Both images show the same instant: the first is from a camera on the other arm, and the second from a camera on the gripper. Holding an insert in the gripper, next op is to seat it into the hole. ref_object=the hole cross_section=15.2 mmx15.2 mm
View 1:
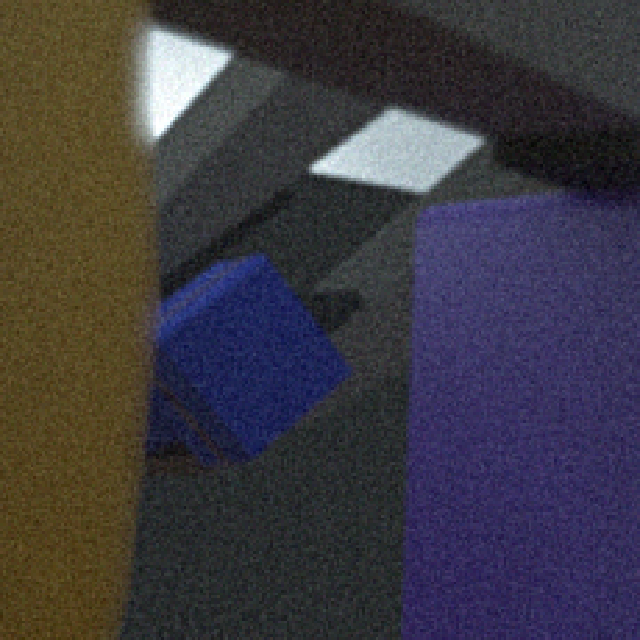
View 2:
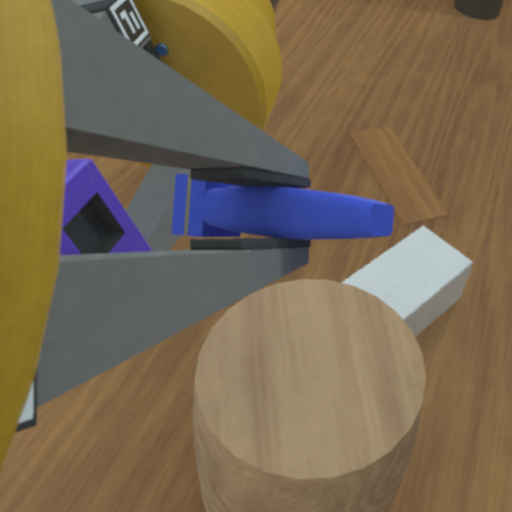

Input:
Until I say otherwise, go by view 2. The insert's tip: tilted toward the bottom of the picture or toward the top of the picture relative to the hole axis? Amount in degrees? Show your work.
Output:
Tip at [193, 205]
50 mm back along its center line: [371, 219]
If it were straight, that would be at [377, 198]
The difference has a component of 20.4 px toward the bottom of the picture
At about 4.38 px/mm, that's 20.4 / 4.38 = 4.7 mm
Its back end leans asin(4.7 / 50) = 5° that way, so its tip points toward the top of the picture
Answer: Up, 5°
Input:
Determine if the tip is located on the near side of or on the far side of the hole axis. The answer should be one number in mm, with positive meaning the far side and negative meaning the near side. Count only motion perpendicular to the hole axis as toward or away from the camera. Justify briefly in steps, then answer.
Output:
View 2: tip at [193, 205], hole at [95, 230]
View 1: tip at [260, 357], hole at [518, 403]
Let g be the gap along the axis, d the offset away from view 2's camera, and s the offset downward in view 2
s ≈ -6.1 mm
In view 2 it looks 22.2 mm out along the axis: 0.71 g + 0.7 d + 0.02 s = 22.2
In view 1 it looks -5.1 mm across the axis (down is positive): 0.56 d + 0.83 s = -5.1
Solving: g = 31.5 mm, d = -0.1 mm
Answer: -0.1
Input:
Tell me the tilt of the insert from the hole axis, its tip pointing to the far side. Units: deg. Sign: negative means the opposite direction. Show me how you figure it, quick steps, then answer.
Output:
If it were straight, the insert would be seen about 53° from end-on
It's seen about 49° from end-on
Its back end leans 53 - 49 = 4° to the near side, so its tip points to the far side
Answer: 4
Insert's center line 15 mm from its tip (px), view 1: [183, 367]
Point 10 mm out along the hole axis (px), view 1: [442, 404]
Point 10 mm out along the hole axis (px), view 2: [125, 230]
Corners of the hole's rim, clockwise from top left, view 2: [97, 191], [125, 232], [94, 270], [62, 228]
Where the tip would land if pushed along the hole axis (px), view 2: [94, 208]
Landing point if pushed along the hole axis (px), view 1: [488, 346]
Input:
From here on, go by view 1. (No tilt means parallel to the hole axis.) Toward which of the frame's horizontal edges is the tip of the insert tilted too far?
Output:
Toward the top edge
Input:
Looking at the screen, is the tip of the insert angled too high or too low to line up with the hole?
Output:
Too high
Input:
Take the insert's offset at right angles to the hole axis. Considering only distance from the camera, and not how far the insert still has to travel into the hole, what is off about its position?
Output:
It is too close to the camera
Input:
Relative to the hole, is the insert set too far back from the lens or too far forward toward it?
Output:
Too far forward toward the lens, 3.2 mm.
